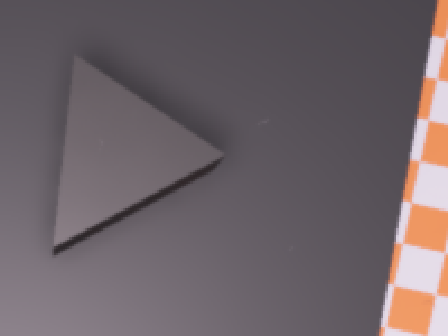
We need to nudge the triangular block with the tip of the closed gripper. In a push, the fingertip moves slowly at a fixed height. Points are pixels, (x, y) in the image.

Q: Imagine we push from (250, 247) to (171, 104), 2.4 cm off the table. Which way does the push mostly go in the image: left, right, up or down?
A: up

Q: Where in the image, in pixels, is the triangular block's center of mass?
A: (115, 160)

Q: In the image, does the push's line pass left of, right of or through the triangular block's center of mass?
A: Right of it

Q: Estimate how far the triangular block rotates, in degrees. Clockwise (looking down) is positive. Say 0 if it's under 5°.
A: -62
